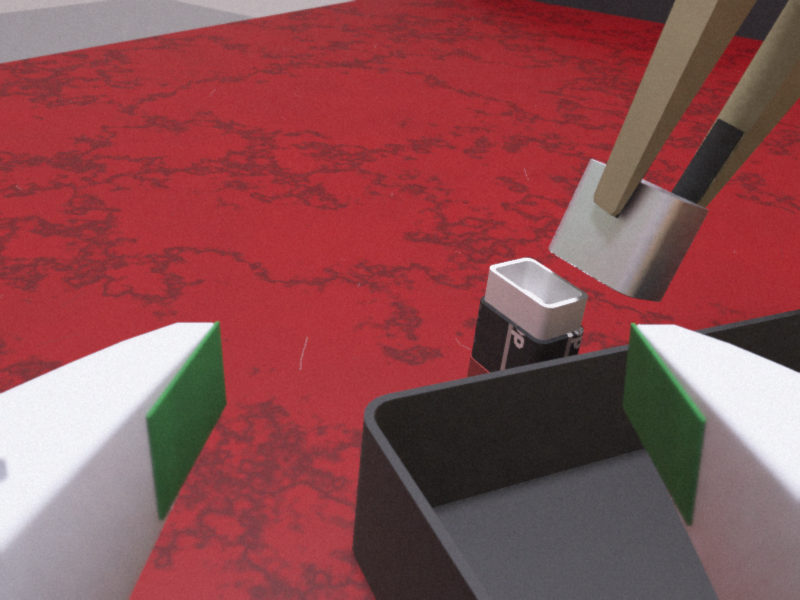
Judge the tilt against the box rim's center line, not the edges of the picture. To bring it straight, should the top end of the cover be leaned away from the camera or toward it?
Lean it 15 degrees toward the camera.

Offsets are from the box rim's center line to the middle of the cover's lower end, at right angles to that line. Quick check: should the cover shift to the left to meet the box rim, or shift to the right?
It should shift to the left.

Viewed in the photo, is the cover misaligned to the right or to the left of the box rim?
Right

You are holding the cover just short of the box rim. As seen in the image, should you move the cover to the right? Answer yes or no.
No

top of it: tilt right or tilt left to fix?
left
